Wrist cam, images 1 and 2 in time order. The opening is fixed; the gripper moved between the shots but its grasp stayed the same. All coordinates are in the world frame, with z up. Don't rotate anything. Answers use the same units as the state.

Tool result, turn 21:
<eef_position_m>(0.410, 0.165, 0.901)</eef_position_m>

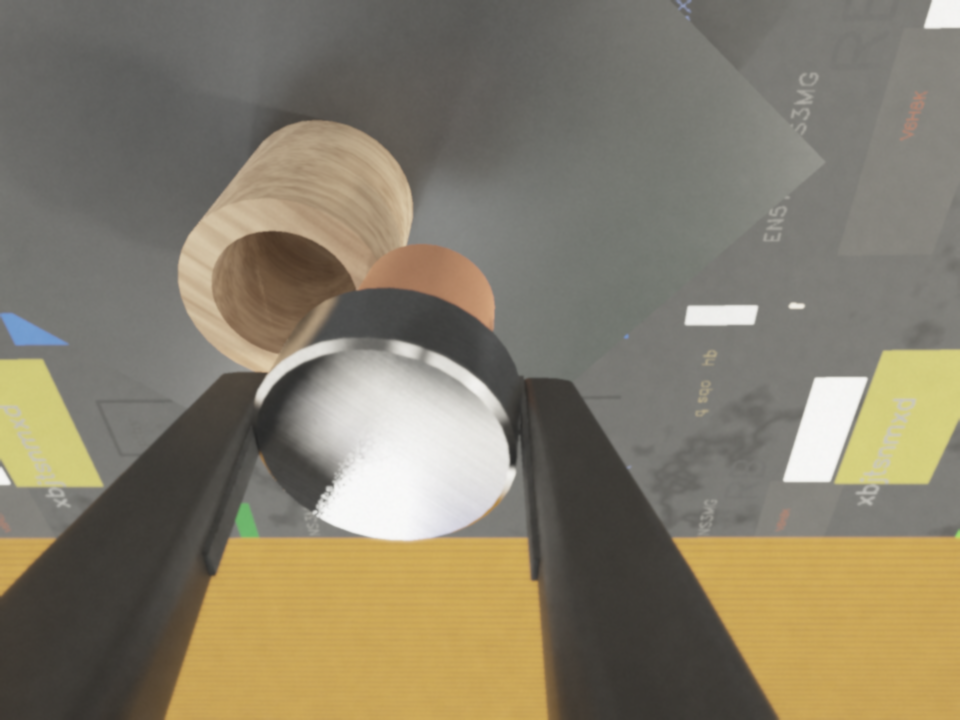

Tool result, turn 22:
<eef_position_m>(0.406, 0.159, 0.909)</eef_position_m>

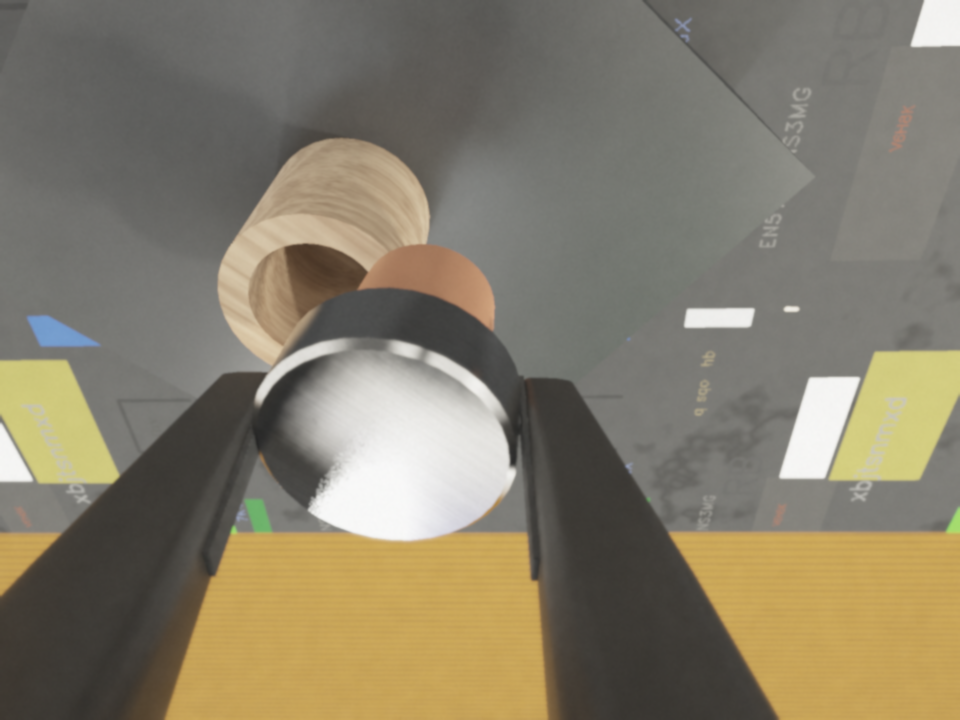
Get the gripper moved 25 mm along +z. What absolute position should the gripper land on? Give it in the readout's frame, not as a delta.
(0.406, 0.159, 0.934)
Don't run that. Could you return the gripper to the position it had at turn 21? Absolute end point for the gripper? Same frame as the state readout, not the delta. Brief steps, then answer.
Now at (0.406, 0.159, 0.909)
Move by (0.004, 0.006, -0.008)
x: 0.406 + 0.004 = 0.410
y: 0.159 + 0.006 = 0.165
z: 0.909 - 0.008 = 0.901
Final answer: (0.410, 0.165, 0.901)
